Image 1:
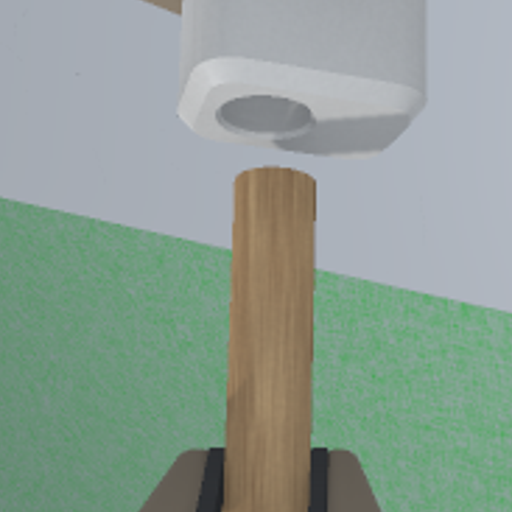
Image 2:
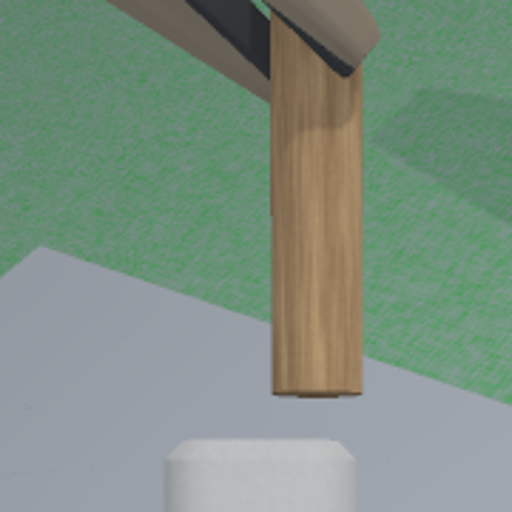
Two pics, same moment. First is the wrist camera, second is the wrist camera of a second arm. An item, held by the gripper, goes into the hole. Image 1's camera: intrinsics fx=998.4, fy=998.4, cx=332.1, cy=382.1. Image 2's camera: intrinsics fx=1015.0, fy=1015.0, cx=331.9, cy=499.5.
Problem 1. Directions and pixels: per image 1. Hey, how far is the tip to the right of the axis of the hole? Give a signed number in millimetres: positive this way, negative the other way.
1.5

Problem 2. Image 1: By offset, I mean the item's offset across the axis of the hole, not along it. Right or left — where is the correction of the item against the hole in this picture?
Left
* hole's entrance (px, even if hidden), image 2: [261, 442]

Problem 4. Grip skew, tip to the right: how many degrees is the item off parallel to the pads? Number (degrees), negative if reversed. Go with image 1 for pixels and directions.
1
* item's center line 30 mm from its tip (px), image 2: [316, 156]
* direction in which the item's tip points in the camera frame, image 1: [0.02, -0.98, 0.18]
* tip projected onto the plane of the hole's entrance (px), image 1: [276, 141]
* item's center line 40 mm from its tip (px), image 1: [267, 464]
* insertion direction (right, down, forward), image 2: [0.00, 1.00, 0.02]
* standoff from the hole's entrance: 6.2 mm
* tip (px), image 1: [275, 182]
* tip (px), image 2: [316, 394]
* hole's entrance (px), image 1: [266, 118]

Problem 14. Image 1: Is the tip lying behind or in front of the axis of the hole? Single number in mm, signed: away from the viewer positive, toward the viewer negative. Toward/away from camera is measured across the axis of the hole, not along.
7.4

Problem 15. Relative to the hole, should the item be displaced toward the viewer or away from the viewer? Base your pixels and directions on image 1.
Toward the viewer
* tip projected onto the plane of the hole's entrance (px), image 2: [316, 443]

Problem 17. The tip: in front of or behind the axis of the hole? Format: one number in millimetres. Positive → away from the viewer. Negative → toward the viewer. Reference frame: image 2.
2.9

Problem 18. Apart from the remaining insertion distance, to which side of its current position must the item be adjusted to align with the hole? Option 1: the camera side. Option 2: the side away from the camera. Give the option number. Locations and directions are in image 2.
1
